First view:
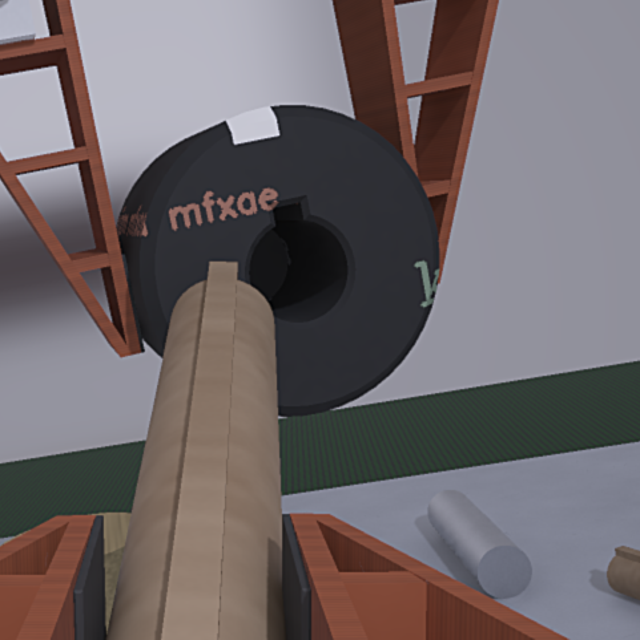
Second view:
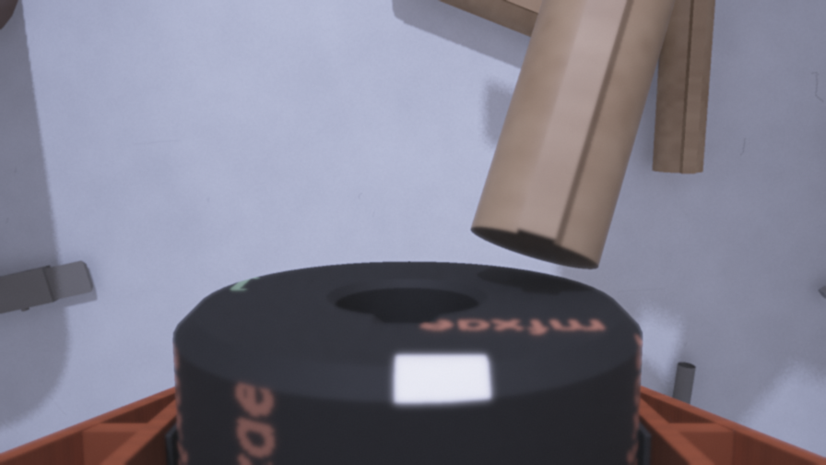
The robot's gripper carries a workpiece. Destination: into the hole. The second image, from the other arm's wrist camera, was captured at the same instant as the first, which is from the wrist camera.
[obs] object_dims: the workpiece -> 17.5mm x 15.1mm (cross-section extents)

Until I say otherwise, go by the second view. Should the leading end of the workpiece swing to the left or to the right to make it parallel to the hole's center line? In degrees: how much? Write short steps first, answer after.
Leading end at [533, 248]
20 mm back along its center line: [581, 89]
If it were straight, that would be at [537, 70]
The difference has a component of 50.2 px to the right
At about 8.81 px/mm, that's 50.2 / 8.81 = 5.7 mm
Its tail end leans asin(5.7 / 20) = 17° that way, so its leading end points to the left
=> Right, 17°
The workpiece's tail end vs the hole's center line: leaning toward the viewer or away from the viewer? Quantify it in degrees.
Away, 17°
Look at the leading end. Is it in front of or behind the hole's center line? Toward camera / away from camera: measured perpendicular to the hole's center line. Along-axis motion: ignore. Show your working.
The second view: leading end at [533, 248], hole at [407, 295]
The first view: leading end at [222, 326], hole at [300, 271]
Let g be the gap along the axis, d the offset away from the second view's camera, and s the offset to the right in the second view
s ≈ 14.0 mm
In the second view it looks 5.4 mm out along the axis: 0.97 g + 0.23 d - 0.02 s = 5.4
In the first view it looks 9.5 mm across the axis (down is positive): 0.96 d + 0.26 s = 9.5
Solving: g = 4.4 mm, d = 6.1 mm
=> Behind
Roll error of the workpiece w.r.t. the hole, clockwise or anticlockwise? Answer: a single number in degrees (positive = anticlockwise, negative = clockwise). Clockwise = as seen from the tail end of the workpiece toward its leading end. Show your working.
Across its leading end, its midline runs from [471, 230] to [597, 267]
Matched to the hole, that would run from [471, 228] to [594, 268]
So it's rolled about 11° clockwise
=> -11
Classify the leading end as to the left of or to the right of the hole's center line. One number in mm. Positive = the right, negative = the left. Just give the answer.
14.0
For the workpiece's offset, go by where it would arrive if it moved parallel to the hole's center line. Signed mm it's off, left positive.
-14.0 mm
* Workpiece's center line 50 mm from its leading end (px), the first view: [205, 531]
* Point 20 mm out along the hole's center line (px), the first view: [347, 278]
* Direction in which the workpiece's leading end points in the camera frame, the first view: [0.07, -0.39, 0.92]
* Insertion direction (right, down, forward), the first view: [-0.19, -0.08, 0.98]
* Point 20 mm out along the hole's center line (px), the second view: [406, 109]
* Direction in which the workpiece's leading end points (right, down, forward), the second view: [-0.31, 0.94, -0.12]
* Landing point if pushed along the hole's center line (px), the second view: [532, 286]
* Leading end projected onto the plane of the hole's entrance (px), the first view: [215, 323]
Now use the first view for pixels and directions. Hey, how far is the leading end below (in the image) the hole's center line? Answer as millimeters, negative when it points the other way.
10.8
